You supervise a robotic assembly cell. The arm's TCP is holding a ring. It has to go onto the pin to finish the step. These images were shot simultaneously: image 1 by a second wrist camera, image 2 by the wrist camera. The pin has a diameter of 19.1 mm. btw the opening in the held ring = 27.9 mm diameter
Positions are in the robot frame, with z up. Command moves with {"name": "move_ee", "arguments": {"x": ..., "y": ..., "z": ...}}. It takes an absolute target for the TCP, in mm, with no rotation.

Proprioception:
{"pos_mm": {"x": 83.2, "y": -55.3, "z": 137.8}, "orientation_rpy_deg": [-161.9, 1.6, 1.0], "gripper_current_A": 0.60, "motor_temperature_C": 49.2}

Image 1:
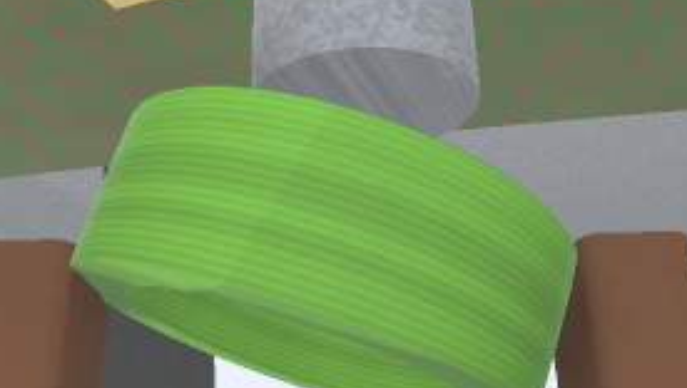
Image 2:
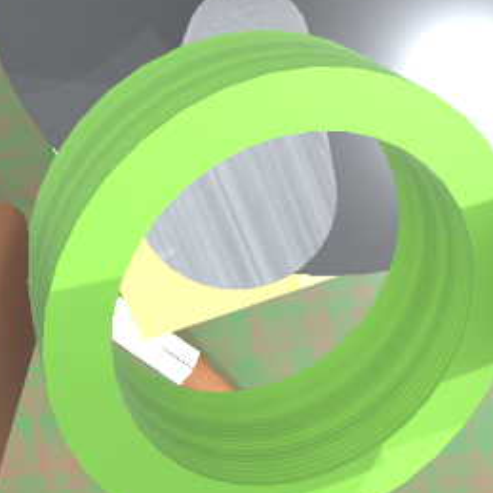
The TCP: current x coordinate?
83.2
